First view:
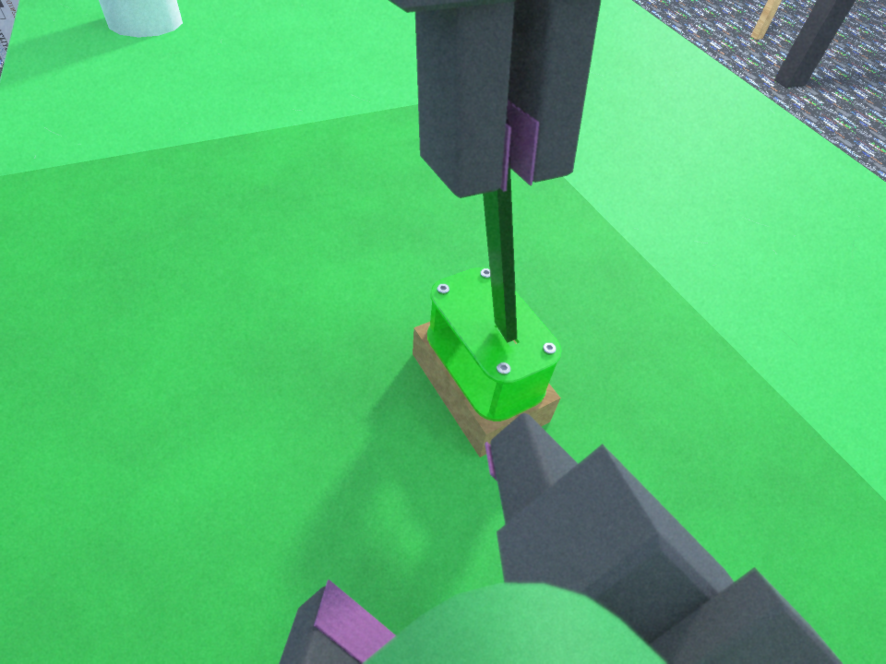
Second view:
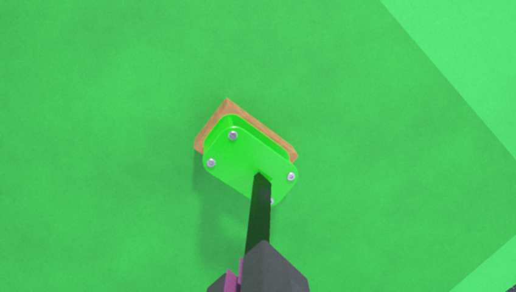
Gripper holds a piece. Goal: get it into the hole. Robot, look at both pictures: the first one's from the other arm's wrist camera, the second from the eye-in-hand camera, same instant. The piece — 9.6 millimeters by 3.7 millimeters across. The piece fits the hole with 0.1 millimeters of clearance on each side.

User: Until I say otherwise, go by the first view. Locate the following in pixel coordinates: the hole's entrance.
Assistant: (506, 334)
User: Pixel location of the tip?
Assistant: (505, 330)
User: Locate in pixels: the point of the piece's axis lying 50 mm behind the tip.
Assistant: (498, 214)
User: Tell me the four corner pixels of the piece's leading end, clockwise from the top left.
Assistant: (494, 322), (504, 318), (517, 338), (507, 343)
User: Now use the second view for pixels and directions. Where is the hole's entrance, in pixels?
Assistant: (263, 176)
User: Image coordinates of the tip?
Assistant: (262, 179)
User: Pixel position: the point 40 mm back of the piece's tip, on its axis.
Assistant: (258, 229)
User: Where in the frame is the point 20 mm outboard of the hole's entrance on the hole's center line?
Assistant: (269, 194)
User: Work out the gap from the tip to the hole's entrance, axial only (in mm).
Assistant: 2.3 mm
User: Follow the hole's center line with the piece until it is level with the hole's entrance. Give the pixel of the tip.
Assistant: (262, 177)
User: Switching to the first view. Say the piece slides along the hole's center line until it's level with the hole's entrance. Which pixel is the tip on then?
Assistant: (504, 334)
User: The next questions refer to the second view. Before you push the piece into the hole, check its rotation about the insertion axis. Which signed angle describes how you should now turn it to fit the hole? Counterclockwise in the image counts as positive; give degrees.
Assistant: +8°
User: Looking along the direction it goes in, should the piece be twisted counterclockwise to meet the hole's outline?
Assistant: Yes.
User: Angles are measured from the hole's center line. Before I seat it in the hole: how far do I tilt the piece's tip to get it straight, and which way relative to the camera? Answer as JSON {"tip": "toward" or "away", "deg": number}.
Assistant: {"tip": "away", "deg": 3}
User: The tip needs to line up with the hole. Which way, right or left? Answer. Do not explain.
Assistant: Right
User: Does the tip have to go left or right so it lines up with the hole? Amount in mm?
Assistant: Right, 0.8 mm
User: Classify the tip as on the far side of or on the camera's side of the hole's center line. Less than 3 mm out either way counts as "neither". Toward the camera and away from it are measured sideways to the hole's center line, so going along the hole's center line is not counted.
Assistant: neither
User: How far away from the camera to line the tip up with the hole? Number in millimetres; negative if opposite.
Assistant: -0.5
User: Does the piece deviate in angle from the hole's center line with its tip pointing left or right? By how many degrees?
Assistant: Right, 12 degrees
